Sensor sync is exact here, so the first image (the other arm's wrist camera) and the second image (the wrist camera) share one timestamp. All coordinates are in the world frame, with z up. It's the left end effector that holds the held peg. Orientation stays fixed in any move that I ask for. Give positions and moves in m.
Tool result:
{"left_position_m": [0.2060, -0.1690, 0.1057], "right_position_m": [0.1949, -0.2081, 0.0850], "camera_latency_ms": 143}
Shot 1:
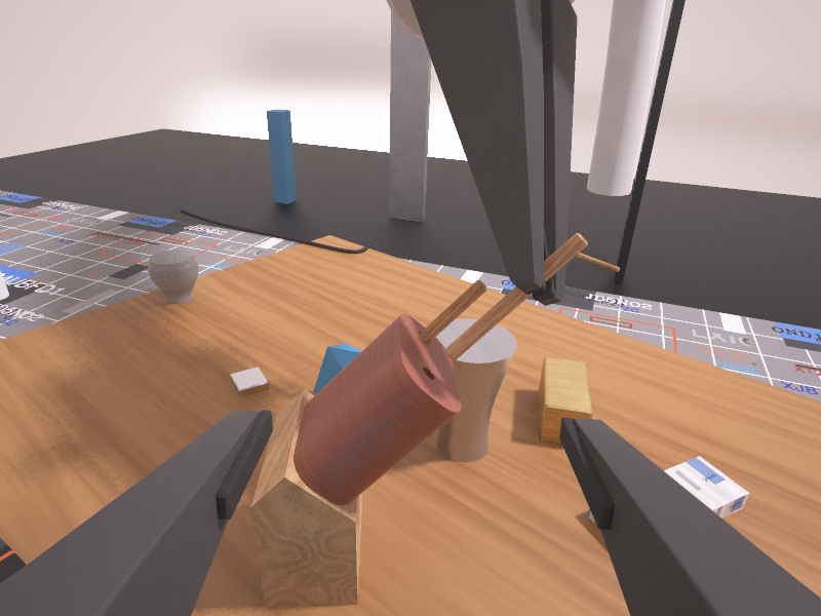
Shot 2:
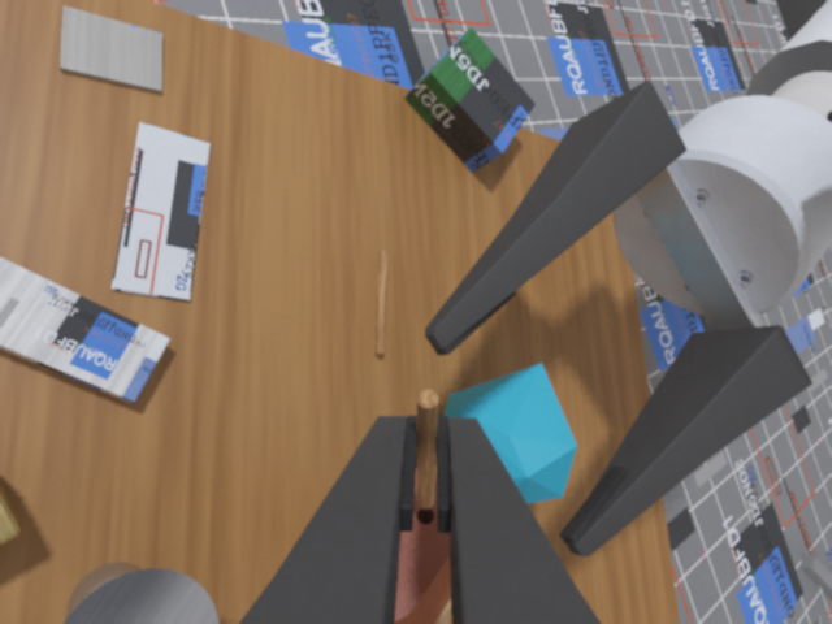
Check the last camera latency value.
143 ms

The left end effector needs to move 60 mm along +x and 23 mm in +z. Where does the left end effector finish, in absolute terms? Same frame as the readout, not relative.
[0.2660, -0.1690, 0.1287]
